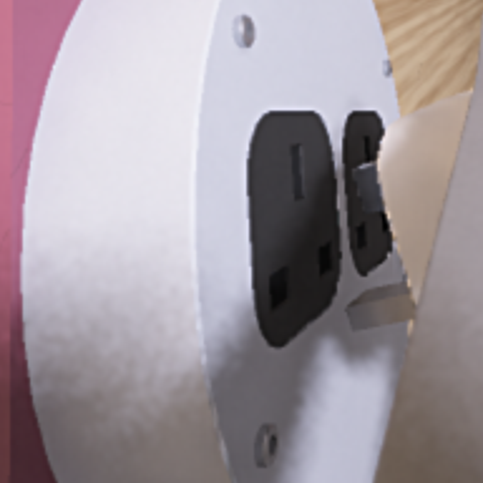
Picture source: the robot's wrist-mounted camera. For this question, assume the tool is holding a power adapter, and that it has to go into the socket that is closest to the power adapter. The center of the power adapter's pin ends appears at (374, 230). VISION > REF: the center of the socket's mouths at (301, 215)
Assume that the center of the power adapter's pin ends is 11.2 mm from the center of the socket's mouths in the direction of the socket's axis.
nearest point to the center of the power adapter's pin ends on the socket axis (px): (364, 207)
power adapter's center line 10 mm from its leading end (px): (421, 218)
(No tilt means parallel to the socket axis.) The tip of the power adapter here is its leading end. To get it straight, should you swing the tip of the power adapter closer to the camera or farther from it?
closer
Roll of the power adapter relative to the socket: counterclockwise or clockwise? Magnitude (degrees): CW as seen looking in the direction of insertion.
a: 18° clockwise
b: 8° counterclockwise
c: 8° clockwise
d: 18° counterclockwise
b
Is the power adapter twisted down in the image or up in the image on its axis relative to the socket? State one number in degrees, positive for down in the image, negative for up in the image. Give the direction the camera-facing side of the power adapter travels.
8
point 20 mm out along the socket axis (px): (413, 201)
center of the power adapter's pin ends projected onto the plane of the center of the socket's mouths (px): (312, 237)
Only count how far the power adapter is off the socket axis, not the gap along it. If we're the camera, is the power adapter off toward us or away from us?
away from us
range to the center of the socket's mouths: 13.4 cm
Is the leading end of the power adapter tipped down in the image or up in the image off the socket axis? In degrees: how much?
6° down
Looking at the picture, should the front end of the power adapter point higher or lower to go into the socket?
higher
